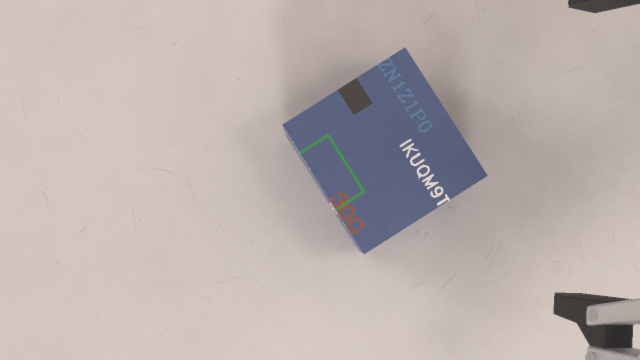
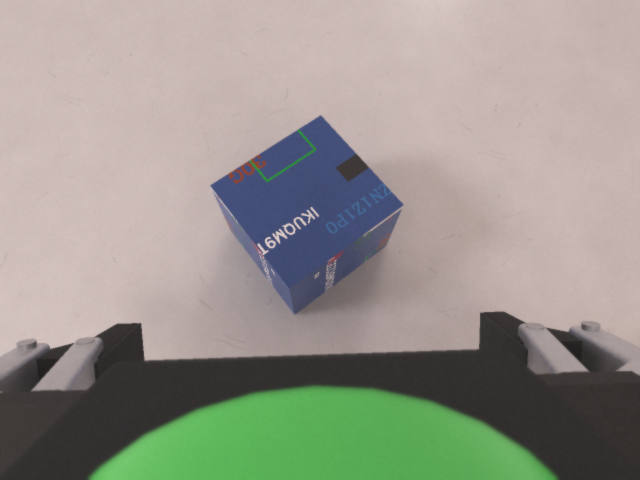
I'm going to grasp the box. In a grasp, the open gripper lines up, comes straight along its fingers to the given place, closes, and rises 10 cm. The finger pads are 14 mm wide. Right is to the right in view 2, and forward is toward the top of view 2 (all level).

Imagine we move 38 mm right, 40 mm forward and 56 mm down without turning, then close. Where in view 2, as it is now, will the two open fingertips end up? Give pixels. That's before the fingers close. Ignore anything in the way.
[281, 273] and [509, 267]

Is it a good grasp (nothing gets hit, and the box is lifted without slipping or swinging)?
No.
